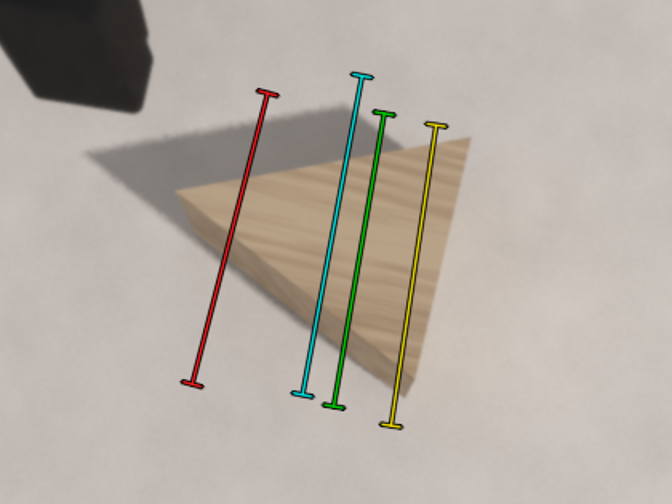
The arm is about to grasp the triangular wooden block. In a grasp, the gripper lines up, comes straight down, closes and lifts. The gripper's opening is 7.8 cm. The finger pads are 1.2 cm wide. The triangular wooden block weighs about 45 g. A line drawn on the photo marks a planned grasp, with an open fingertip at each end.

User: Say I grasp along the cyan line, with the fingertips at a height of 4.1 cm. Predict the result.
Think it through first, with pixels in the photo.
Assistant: Open fingertips: (302, 394) and (362, 75)
Way in: clear.
Between the pads: nothing. They close 0.2 cm short of it.
Answer: The fingers miss it, and close on air.
